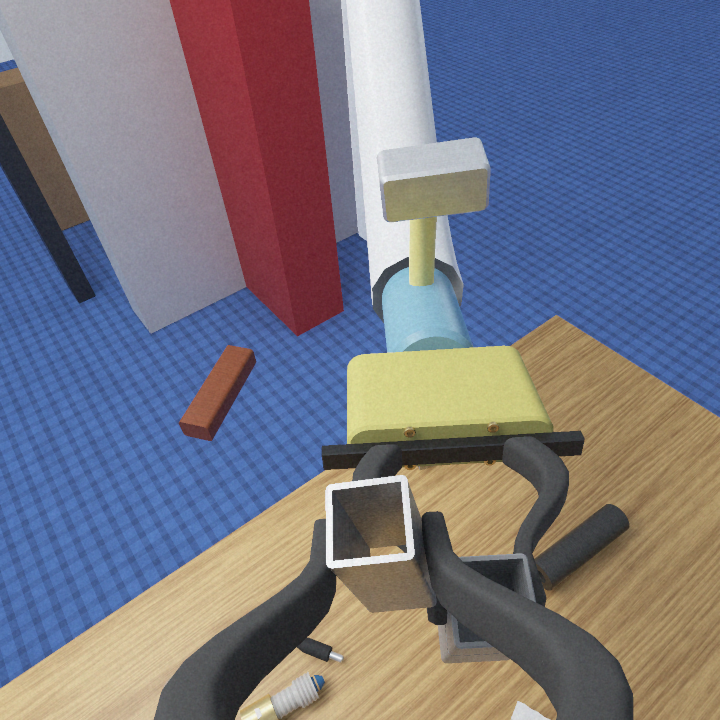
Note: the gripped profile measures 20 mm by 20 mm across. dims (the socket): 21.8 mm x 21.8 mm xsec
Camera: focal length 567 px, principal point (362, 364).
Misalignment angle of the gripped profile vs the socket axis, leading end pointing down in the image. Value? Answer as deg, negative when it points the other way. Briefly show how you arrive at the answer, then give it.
Leading end at (399, 574)
30 mm back along its center line: (380, 542)
If it were straight, that would be at (400, 548)
The difference has a component of 6.7 px up in the image
At about 4.04 px/mm, that's 6.7 / 4.04 = 1.7 mm
Its tail end leans asin(1.7 / 30) = 3° that way, so its leading end points down in the image
Final answer: 3
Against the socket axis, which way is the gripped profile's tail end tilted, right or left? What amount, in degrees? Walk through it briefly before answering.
Leading end at (399, 574)
30 mm back along its center line: (380, 542)
If it were straight, that would be at (400, 548)
The difference has a component of 19.7 px left
At about 3.98 px/mm, that's 19.7 / 3.98 = 4.9 mm
Its tail end leans asin(4.9 / 30) = 9° that way, so its leading end points right
Final answer: left, 9°
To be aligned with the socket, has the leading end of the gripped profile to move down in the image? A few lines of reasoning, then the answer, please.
Leading end at (399, 574), socket at (492, 599)
Gap along the axis ≈ 2.3 mm
Pushed straight in, it lands at (399, 575)
Its miss has a component of 24.2 px up in the image
Scale that way ≈ 3.59 px/mm
Offset = 24.2 / 3.59 = 6.7 mm
Final answer: yes
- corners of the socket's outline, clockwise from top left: (450, 562), (522, 558), (537, 638), (459, 642)
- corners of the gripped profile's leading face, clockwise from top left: (364, 544), (429, 536), (437, 606), (367, 613)
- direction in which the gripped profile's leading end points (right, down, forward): [0.21, 0.56, 0.80]
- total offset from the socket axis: 27.6 mm
